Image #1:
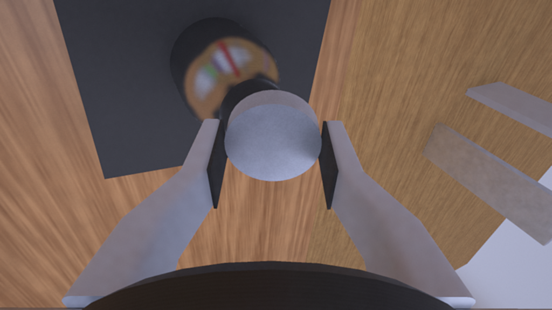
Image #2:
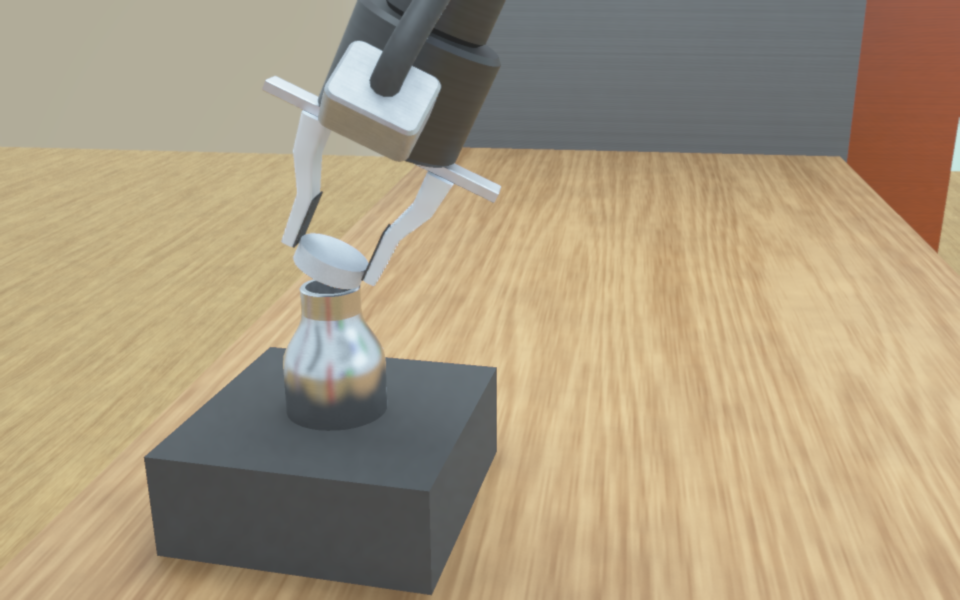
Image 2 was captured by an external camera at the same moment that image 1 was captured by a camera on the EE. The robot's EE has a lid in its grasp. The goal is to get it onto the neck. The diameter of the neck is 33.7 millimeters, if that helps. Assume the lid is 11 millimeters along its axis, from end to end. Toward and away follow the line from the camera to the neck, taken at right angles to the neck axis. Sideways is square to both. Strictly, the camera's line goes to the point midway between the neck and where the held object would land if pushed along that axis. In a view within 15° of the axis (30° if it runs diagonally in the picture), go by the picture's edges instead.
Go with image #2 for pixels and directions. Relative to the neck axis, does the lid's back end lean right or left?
Right
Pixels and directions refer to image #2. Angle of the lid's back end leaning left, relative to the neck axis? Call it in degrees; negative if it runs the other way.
-24
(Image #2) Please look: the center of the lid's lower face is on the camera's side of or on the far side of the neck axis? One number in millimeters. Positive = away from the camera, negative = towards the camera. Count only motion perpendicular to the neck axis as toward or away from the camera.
-3.3
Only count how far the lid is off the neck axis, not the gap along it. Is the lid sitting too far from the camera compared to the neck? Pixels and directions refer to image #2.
No
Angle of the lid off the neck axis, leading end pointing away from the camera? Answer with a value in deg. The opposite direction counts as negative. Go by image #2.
8
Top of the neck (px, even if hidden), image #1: (263, 124)
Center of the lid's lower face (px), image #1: (273, 130)
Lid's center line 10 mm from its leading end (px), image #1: (273, 144)
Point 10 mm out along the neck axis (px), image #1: (272, 136)
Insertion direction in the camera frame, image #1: [-0.44, -0.58, 0.69]
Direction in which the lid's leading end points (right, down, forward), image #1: [-0.01, -0.63, 0.78]
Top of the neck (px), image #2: (330, 286)
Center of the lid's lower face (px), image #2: (327, 270)
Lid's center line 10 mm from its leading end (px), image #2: (334, 254)
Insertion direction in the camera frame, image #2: [0.00, 0.94, 0.34]
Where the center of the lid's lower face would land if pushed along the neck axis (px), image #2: (328, 288)
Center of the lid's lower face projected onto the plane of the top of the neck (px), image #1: (263, 118)
